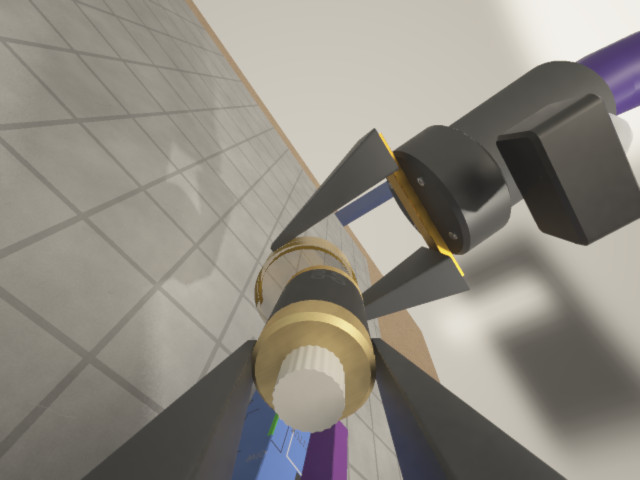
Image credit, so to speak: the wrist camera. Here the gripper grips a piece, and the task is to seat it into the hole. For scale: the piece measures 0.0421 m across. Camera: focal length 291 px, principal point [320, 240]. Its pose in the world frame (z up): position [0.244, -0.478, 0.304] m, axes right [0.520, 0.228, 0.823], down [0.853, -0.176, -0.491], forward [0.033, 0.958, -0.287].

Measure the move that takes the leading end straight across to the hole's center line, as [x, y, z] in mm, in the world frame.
[-6.1, -2.1, -5.1]
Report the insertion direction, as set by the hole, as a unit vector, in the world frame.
[-0.15, 0.96, -0.22]
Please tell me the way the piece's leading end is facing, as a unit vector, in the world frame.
[-0.10, 0.99, -0.13]
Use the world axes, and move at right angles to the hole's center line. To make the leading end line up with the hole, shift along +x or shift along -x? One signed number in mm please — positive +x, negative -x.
-6.1
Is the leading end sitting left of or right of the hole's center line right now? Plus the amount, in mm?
7.8 mm right
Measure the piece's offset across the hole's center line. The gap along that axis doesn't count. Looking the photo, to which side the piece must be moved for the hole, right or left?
Left
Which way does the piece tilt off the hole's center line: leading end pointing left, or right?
Right
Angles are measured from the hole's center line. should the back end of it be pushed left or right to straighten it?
right
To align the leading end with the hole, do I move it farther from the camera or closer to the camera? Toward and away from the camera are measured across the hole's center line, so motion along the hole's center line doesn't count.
Closer
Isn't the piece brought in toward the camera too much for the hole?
No
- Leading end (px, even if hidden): [321, 302]
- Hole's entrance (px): [306, 295]
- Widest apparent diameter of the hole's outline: 95 px
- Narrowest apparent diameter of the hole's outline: 89 px
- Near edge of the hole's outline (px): [304, 249]
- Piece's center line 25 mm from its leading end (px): [318, 326]
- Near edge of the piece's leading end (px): [320, 267]
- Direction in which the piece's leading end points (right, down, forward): [0.06, -0.19, 0.98]
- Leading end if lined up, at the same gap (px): [306, 298]
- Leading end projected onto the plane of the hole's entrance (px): [321, 299]
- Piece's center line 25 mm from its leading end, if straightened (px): [324, 326]
